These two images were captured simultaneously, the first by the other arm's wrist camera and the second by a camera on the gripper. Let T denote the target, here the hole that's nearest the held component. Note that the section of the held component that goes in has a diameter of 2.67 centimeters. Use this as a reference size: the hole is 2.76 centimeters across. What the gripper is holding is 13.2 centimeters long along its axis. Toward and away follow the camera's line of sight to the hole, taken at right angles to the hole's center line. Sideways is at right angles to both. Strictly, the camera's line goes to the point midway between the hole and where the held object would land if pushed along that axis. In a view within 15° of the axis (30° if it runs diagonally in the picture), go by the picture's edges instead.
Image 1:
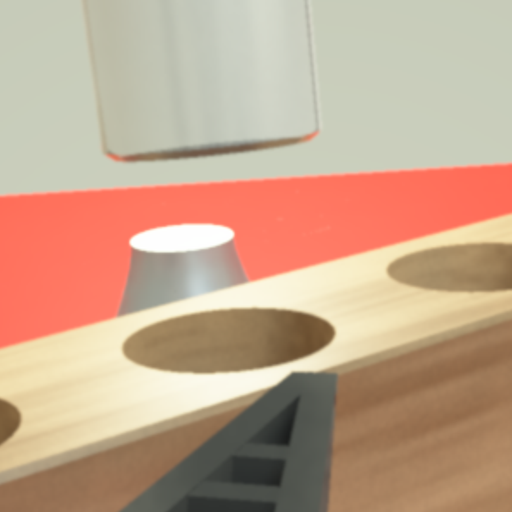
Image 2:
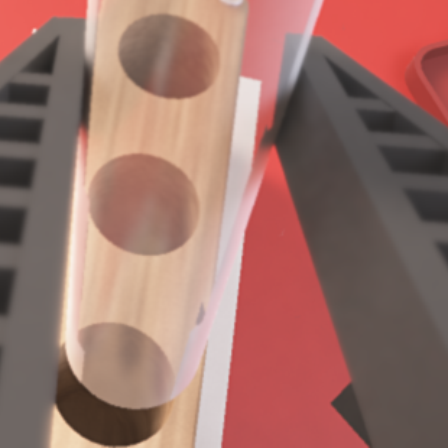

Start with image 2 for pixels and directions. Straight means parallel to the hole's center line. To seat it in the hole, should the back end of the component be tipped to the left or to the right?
right
